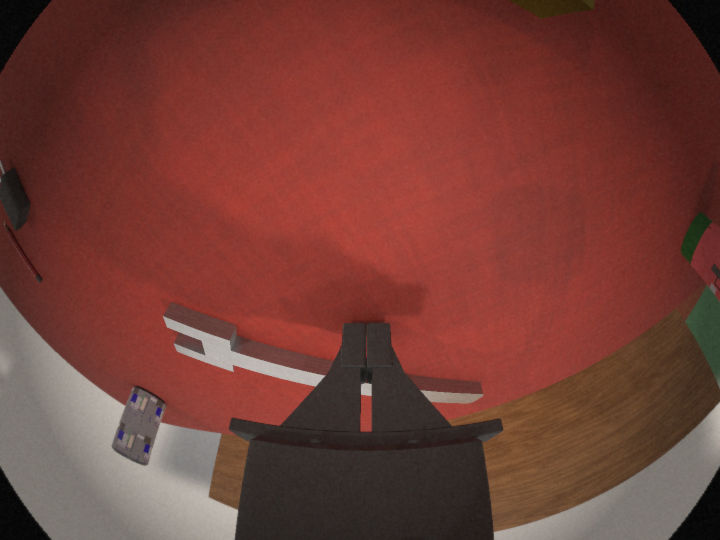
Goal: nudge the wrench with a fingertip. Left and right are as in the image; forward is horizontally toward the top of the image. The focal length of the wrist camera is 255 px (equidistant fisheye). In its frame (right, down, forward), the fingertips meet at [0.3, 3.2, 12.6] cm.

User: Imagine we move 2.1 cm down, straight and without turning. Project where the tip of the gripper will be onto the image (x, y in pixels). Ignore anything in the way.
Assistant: [366, 303]

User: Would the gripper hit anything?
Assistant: Yes
